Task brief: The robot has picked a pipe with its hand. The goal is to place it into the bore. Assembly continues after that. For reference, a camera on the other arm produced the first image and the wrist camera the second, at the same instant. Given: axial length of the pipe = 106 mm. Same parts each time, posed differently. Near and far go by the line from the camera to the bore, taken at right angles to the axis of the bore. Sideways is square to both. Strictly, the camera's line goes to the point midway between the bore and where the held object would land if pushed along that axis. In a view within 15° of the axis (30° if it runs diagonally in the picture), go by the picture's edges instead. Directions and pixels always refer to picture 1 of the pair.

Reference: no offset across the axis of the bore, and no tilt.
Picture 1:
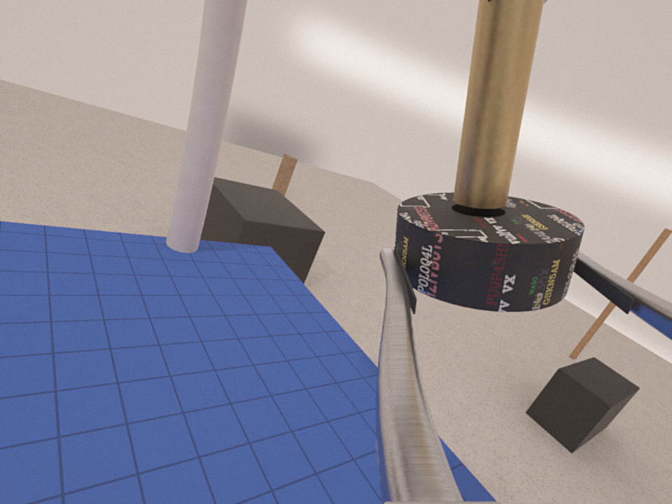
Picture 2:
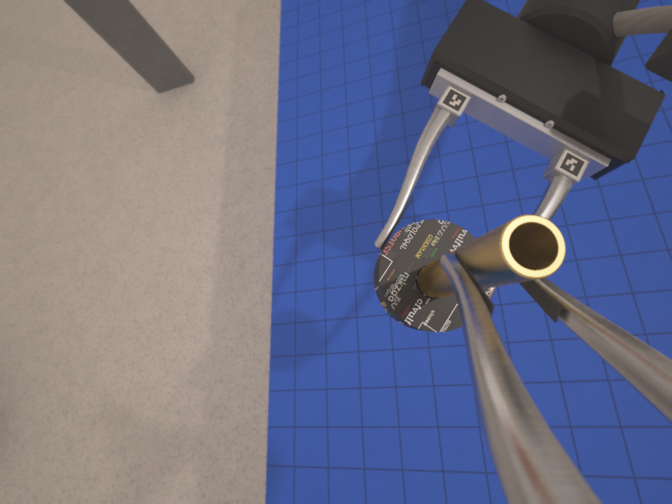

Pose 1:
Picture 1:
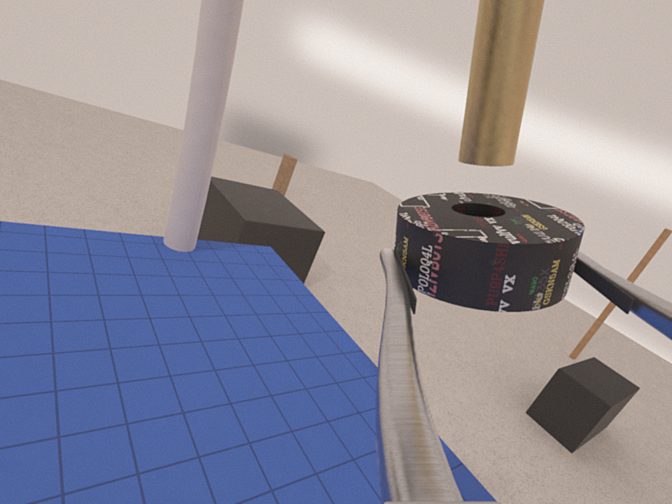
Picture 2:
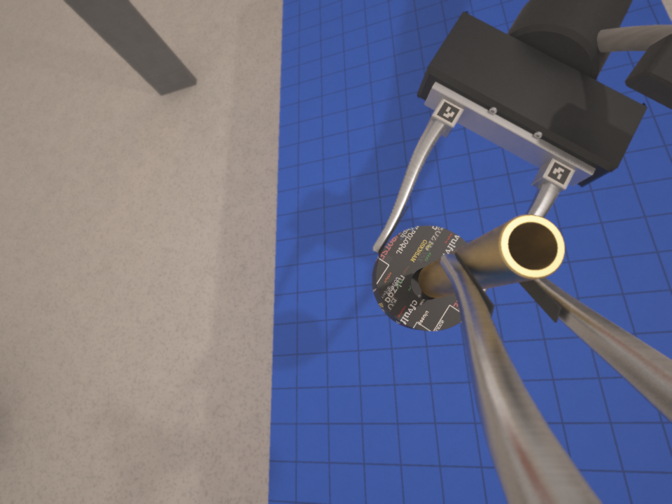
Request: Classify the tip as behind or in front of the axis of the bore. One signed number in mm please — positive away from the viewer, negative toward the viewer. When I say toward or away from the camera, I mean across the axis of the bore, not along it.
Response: 0

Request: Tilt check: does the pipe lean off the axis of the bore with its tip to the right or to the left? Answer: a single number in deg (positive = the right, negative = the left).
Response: 0

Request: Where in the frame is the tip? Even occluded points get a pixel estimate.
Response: [485, 161]

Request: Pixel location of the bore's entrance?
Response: [477, 209]

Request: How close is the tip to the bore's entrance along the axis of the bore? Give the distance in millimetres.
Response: 18 mm

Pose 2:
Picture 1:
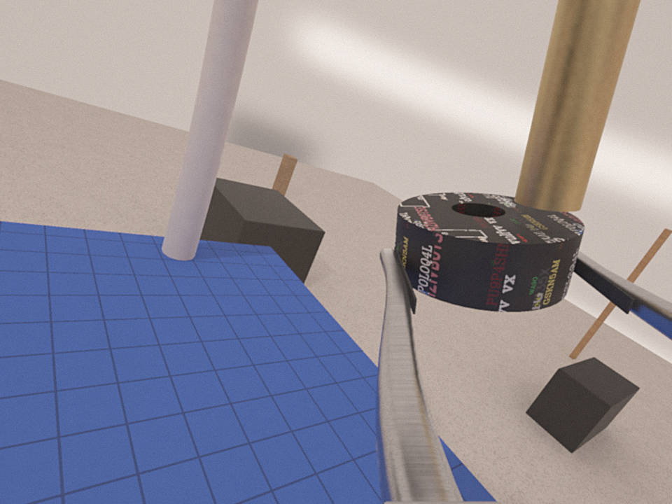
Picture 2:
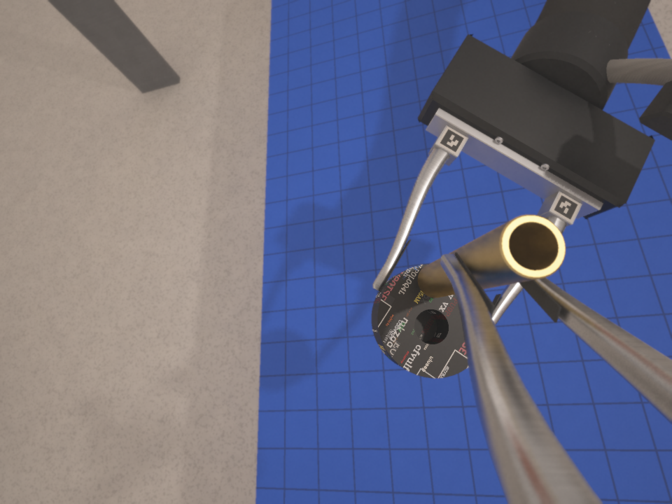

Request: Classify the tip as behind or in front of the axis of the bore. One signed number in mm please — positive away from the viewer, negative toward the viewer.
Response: -14

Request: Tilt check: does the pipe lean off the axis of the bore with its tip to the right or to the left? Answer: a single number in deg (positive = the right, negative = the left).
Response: -1

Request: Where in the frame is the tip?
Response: [546, 203]

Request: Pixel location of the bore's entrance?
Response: [477, 209]

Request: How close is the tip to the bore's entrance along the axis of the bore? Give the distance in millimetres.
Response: 8 mm

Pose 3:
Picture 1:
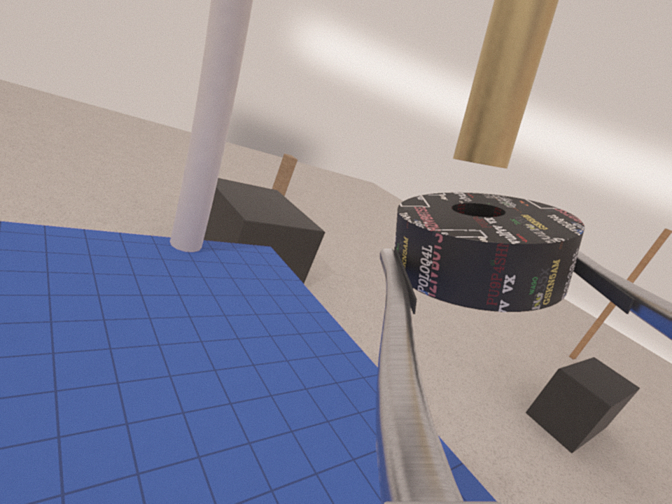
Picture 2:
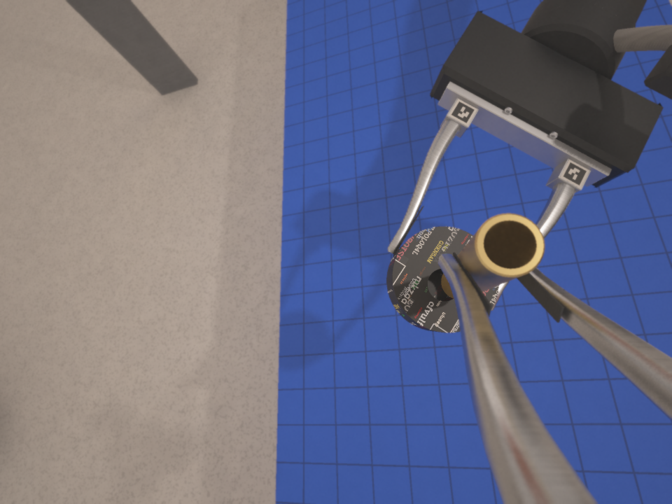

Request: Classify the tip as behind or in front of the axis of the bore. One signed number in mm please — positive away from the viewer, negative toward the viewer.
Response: -2

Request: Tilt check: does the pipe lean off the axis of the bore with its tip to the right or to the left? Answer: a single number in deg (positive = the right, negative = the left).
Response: -7

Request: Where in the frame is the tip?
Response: [479, 163]

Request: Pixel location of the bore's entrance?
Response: [477, 209]

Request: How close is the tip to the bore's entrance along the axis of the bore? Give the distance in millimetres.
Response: 18 mm

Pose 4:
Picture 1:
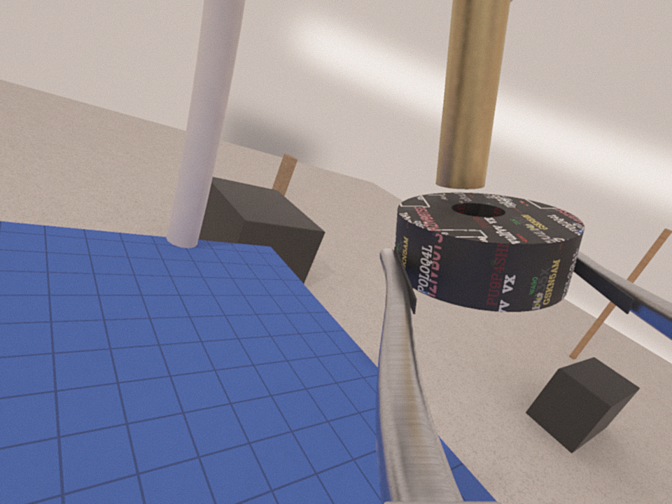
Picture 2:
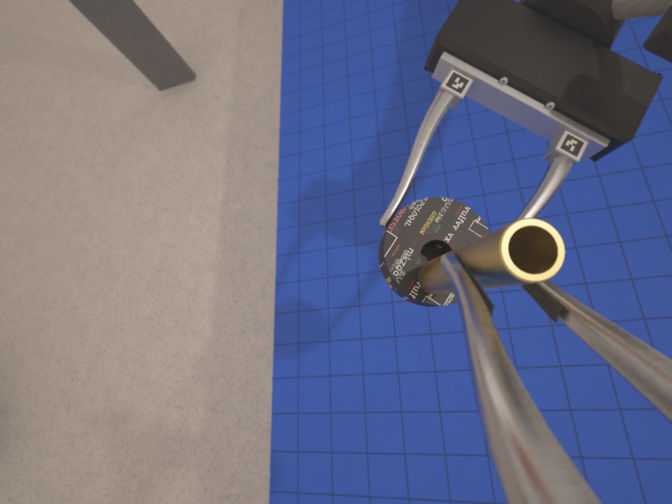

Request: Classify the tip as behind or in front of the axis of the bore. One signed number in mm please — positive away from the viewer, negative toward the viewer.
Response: 11

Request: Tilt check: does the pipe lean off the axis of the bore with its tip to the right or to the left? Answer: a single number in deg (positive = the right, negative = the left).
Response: 1

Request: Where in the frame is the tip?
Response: [459, 184]

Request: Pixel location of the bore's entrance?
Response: [477, 209]

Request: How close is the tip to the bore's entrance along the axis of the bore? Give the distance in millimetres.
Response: 7 mm

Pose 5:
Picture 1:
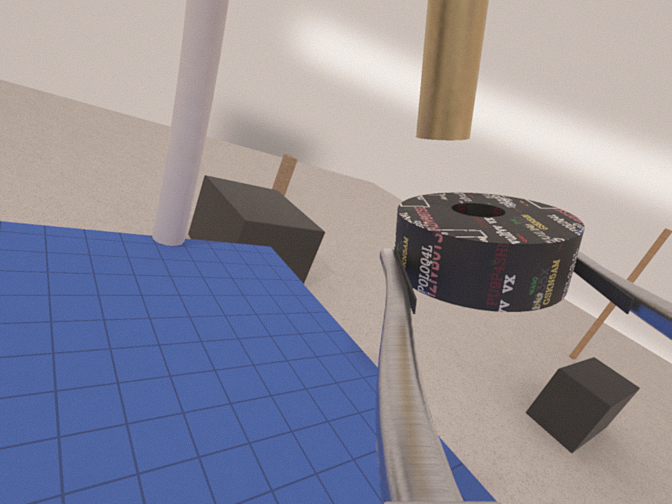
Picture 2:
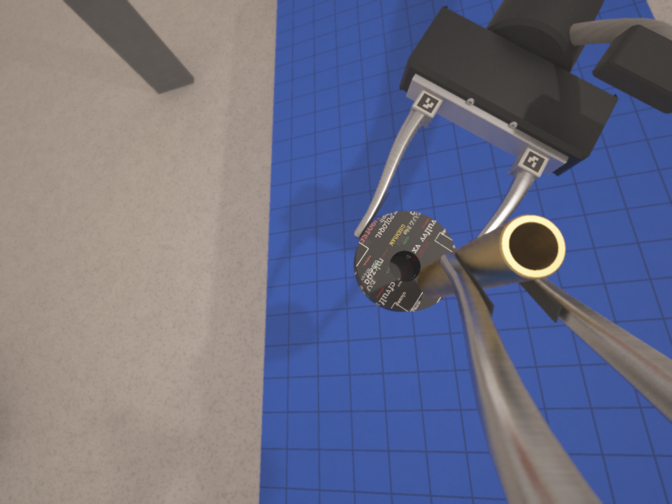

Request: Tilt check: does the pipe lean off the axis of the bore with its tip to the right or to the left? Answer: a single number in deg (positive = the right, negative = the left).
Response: 0

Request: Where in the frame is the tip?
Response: [442, 137]

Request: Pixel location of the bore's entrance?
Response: [477, 209]

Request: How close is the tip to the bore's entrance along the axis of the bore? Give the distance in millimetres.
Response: 26 mm
